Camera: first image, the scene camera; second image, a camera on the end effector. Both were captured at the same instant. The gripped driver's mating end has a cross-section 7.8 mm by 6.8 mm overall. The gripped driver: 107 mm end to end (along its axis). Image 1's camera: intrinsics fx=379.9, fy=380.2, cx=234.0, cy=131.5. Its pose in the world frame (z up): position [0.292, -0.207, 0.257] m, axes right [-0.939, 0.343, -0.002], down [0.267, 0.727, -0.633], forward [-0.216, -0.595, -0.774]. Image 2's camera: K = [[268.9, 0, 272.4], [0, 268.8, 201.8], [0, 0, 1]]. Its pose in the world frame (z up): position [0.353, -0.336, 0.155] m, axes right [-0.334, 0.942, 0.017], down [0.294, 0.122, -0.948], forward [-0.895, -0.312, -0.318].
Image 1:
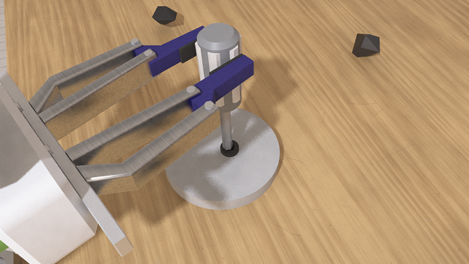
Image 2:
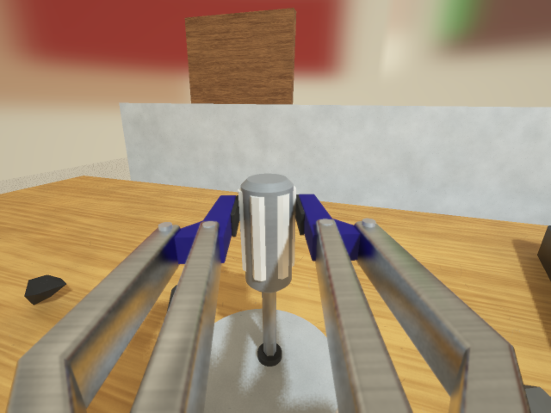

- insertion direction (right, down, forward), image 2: [-0.02, 0.95, 0.32]
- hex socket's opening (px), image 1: (229, 146)
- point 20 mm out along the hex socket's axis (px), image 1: (229, 130)
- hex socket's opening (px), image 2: (269, 350)
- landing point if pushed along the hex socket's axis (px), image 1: (227, 148)
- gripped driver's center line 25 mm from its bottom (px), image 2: (269, 318)
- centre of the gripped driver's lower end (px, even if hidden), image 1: (227, 146)
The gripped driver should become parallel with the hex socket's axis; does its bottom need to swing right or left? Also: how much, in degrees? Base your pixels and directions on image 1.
2.2 degrees left
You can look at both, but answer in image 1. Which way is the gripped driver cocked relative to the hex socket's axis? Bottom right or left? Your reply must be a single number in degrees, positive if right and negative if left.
2.2
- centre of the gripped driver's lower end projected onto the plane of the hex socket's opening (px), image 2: (269, 353)
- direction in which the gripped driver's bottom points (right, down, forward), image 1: [0.04, 0.63, 0.77]
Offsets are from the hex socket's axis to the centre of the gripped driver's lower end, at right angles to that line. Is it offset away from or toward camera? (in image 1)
Toward
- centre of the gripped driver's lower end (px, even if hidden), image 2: (270, 351)
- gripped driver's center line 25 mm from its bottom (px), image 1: (225, 126)
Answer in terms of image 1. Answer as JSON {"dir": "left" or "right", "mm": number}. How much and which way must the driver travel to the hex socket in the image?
{"dir": "right", "mm": 1}
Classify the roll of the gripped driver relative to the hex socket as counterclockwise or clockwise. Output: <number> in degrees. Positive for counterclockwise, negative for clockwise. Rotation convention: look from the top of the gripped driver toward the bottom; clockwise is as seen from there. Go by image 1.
0.0
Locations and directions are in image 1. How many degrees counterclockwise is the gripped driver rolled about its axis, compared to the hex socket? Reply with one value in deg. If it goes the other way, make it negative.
0.0
